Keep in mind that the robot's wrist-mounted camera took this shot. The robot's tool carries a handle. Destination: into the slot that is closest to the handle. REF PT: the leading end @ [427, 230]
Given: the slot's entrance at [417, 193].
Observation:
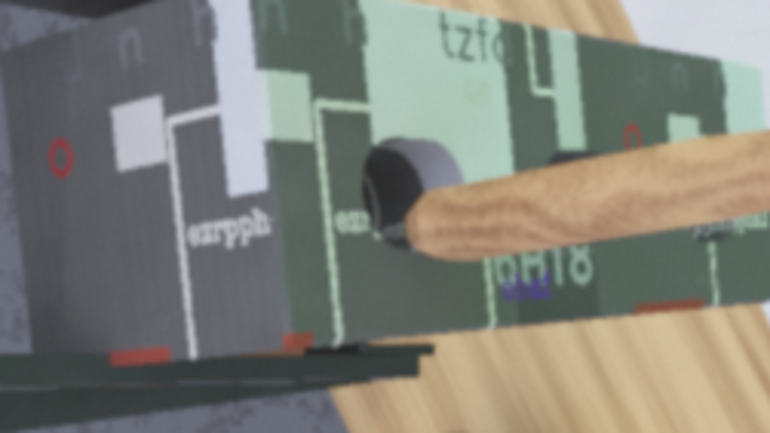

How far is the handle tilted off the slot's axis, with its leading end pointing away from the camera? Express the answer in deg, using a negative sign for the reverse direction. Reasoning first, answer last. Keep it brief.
If it were straight, the handle would be seen about 50° from end-on
It's seen about 53° from end-on
Its back end leans 53 - 50 = 3° away from the camera, so its leading end points toward the camera
So: -3

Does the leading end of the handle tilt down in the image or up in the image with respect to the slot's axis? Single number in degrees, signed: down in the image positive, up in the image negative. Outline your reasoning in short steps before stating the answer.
Leading end at [427, 230]
30 mm back along its center line: [641, 192]
If it were straight, that would be at [634, 199]
The difference has a component of 5.4 px up in the image
At about 9.14 px/mm, that's 5.4 / 9.14 = 0.6 mm
Its back end leans asin(0.6 / 30) = 1° that way, so its leading end points down in the image
So: 1

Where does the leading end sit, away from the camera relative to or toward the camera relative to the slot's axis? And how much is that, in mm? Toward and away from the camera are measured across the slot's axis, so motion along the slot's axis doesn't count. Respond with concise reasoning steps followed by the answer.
Leading end at [427, 230], slot at [417, 193]
Gap along the axis ≈ 3.5 mm
Pushed straight in, it lands at [406, 233]
Its miss has a component of 17.1 px toward the camera
Scale that way ≈ 5.29 px/mm
Offset = 17.1 / 5.29 = 3.2 mm
So: 3.2 mm toward

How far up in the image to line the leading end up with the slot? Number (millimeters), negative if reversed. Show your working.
Leading end at [427, 230], slot at [417, 193]
Gap along the axis ≈ 3.5 mm
Pushed straight in, it lands at [406, 233]
Its miss has a component of 37.5 px down in the image
Scale that way ≈ 8.14 px/mm
Offset = 37.5 / 8.14 = 4.6 mm
So: 4.6
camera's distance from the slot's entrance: 18.5 cm
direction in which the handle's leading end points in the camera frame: [-0.83, 0.08, 0.55]
